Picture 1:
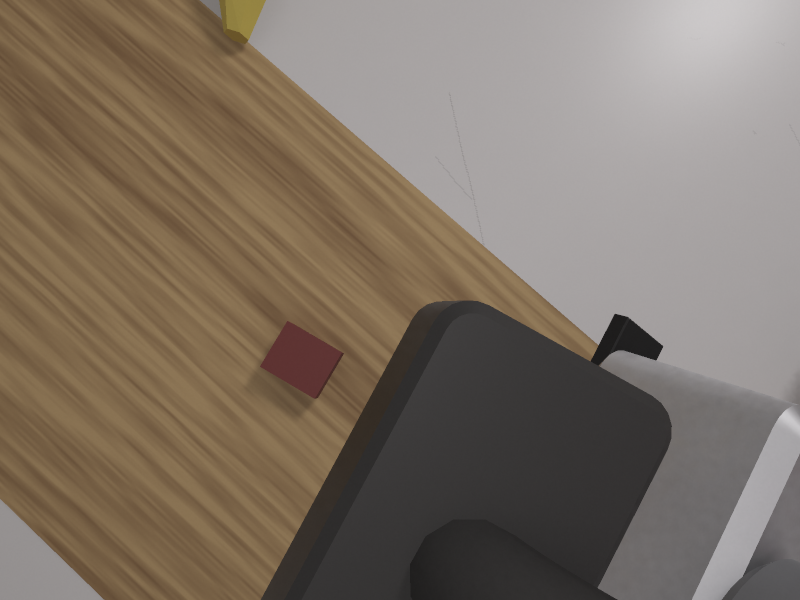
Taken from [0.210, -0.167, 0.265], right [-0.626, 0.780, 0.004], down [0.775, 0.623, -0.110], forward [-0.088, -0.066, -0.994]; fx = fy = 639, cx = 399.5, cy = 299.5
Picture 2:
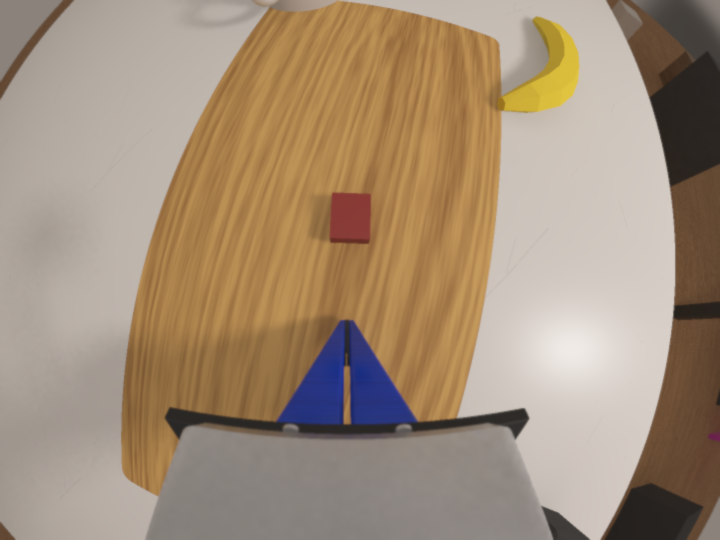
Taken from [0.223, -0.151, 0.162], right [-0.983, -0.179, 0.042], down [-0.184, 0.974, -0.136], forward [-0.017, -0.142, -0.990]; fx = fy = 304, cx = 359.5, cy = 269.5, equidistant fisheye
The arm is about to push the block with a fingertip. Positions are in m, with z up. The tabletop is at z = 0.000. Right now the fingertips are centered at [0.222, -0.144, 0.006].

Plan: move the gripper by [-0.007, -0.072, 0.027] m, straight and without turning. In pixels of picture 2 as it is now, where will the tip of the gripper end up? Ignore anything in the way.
[390, 173]

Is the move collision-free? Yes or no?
Yes

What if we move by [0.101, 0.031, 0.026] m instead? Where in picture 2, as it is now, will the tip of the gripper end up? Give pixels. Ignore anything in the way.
[139, 340]

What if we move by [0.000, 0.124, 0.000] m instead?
[311, 520]

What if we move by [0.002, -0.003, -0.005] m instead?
[344, 316]

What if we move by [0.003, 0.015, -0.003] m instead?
[335, 350]

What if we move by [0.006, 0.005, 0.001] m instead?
[333, 330]

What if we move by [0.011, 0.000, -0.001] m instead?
[325, 320]

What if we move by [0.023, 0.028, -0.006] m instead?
[294, 366]
